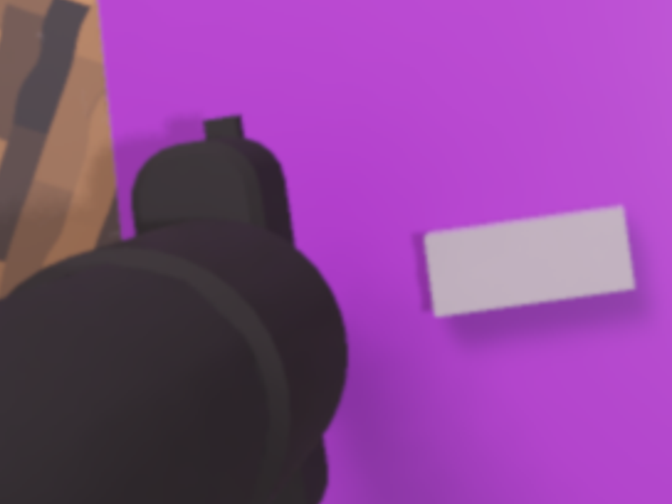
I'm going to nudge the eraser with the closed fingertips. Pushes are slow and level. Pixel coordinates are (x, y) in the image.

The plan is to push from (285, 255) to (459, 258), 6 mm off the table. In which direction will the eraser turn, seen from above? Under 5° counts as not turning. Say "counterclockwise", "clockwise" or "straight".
straight
